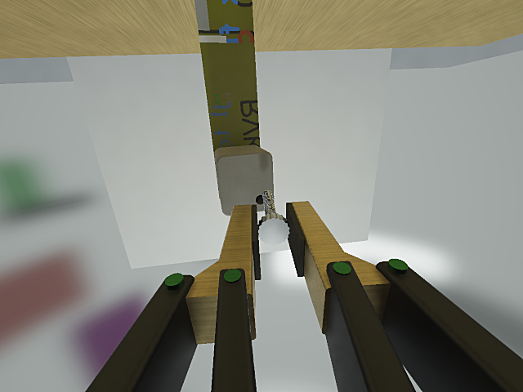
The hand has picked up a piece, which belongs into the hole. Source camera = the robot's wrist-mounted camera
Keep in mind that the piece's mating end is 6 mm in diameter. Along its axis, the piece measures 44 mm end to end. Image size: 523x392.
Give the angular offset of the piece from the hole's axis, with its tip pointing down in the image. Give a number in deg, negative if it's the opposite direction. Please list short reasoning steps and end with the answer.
Tip at [267, 194]
30 mm back along its center line: [271, 217]
If it were straight, that would be at [281, 212]
The difference has a component of 3.6 px down in the image
At about 1.82 px/mm, that's 3.6 / 1.82 = 2.0 mm
Its tail end leans asin(2.0 / 30) = 4° that way, so its tip points up in the image
Answer: -4
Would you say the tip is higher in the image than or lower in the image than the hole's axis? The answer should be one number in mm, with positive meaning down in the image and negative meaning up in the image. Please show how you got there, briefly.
Tip at [267, 194], hole at [260, 199]
Gap along the axis ≈ 7.9 mm
Pushed straight in, it lands at [264, 190]
Its miss has a component of 9.0 px up in the image
Scale that way ≈ 1.42 px/mm
Offset = 9.0 / 1.42 = 6.3 mm
Answer: -6.3
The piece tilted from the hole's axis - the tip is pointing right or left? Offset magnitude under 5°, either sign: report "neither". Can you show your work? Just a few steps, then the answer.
Tip at [267, 194]
30 mm back along its center line: [271, 217]
If it were straight, that would be at [281, 212]
The difference has a component of 10.4 px left
At about 1.91 px/mm, that's 10.4 / 1.91 = 5.4 mm
Its tail end leans asin(5.4 / 30) = 10° that way, so its tip points right
Answer: right
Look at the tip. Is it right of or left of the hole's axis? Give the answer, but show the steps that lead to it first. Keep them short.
Tip at [267, 194], hole at [260, 199]
Gap along the axis ≈ 7.9 mm
Pushed straight in, it lands at [264, 190]
Its miss has a component of 3.5 px right
Scale that way ≈ 1.47 px/mm
Offset = 3.5 / 1.47 = 2.4 mm
Answer: right
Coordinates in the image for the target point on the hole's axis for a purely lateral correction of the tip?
[263, 203]
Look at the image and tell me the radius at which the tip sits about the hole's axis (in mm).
6.7 mm
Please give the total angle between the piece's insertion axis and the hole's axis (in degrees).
11°
